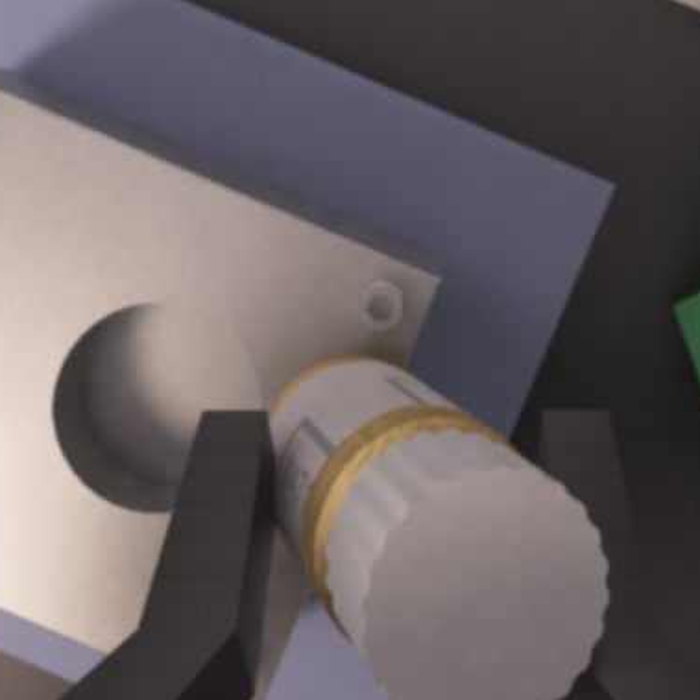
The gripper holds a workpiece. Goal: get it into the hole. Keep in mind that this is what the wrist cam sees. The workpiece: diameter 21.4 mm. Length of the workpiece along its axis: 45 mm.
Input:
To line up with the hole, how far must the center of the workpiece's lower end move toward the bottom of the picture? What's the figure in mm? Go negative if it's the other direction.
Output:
-3.4
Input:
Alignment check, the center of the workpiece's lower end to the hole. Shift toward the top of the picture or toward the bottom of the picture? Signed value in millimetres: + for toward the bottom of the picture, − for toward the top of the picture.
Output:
-3.4
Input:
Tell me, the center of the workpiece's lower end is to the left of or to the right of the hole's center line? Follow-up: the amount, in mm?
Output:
right, 22.8 mm
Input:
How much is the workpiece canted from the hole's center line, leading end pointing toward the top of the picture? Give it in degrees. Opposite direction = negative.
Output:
-1
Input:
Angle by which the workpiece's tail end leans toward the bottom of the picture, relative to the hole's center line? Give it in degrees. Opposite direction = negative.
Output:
-1
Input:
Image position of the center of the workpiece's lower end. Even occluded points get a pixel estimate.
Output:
[345, 448]
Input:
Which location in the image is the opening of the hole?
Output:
[156, 407]
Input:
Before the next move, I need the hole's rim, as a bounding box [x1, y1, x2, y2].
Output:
[51, 302, 261, 513]
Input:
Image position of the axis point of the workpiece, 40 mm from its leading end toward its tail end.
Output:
[466, 576]
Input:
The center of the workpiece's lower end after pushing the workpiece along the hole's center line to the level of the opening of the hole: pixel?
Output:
[349, 436]
